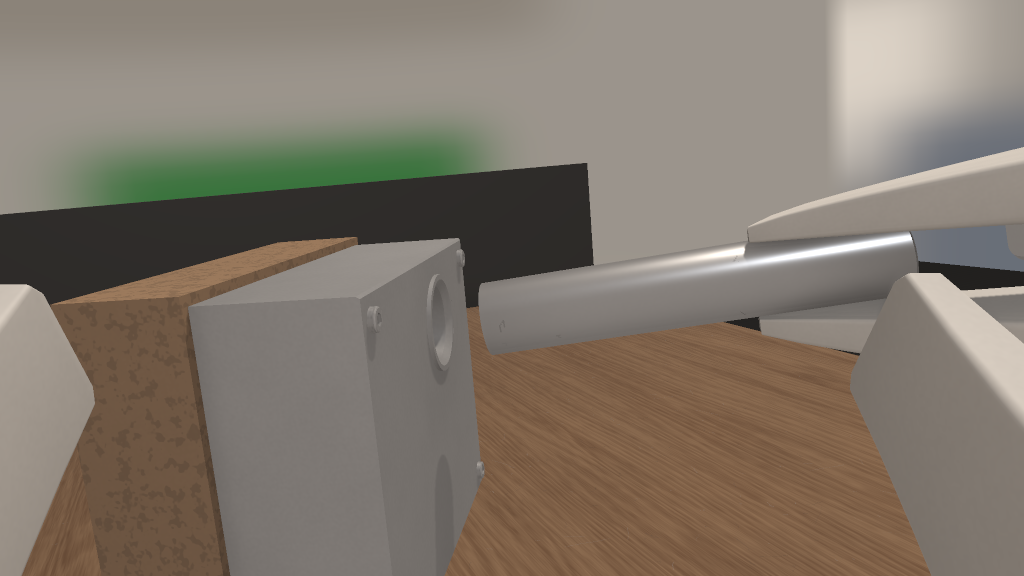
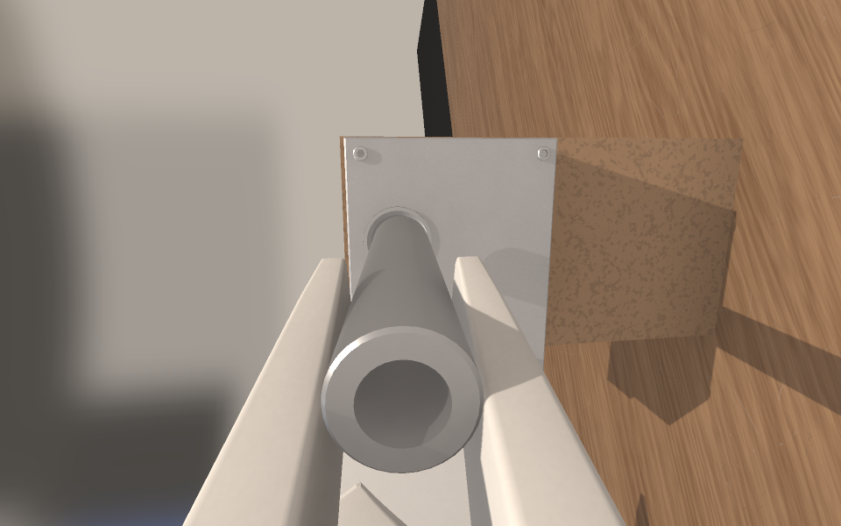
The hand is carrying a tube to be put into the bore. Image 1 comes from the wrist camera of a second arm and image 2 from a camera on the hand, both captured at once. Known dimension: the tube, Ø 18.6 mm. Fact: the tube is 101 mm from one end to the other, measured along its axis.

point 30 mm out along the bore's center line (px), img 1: (559, 316)
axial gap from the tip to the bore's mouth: 12 mm
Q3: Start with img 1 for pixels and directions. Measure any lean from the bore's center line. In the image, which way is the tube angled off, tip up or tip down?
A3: Tip down
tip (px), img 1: (487, 319)
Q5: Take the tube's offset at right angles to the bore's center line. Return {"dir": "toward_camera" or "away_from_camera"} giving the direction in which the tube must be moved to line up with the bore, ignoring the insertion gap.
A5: {"dir": "toward_camera"}
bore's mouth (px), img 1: (442, 322)
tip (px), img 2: (400, 243)
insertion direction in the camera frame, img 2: [-0.15, -0.21, 0.97]
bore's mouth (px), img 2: (397, 241)
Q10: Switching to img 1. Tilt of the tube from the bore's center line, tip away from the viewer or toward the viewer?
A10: away
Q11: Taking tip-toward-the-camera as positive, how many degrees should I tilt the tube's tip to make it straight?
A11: 2 degrees
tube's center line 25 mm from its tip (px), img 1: (584, 304)
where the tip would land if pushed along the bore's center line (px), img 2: (397, 238)
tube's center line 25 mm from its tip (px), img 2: (401, 259)
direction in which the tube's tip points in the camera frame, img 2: [-0.05, -0.22, 0.97]
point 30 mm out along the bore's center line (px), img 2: (407, 258)
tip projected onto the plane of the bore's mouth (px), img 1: (443, 321)
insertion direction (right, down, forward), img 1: [-0.99, 0.06, 0.14]
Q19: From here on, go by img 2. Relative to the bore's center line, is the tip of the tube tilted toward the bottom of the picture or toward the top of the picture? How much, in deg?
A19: up, 1 degree
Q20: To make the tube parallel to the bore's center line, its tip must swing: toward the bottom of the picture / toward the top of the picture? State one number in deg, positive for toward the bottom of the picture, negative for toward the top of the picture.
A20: 1
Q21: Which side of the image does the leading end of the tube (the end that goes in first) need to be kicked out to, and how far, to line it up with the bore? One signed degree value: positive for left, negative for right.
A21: 6°
